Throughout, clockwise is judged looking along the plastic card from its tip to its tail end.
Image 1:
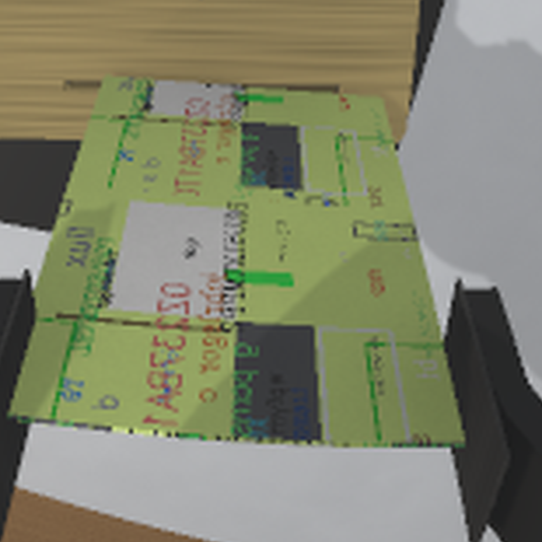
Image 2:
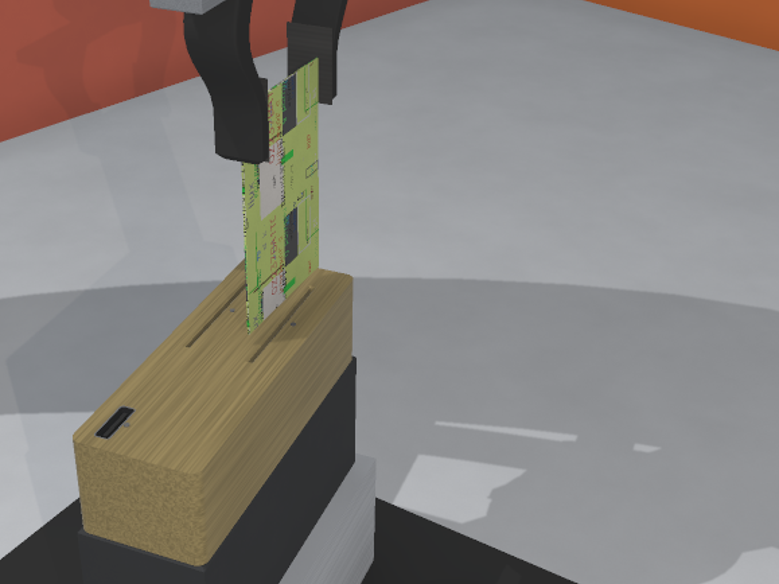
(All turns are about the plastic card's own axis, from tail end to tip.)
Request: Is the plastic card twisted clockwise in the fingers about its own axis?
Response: no

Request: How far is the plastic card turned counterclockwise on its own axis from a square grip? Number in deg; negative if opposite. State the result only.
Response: 4

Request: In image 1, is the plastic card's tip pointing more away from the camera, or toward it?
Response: away
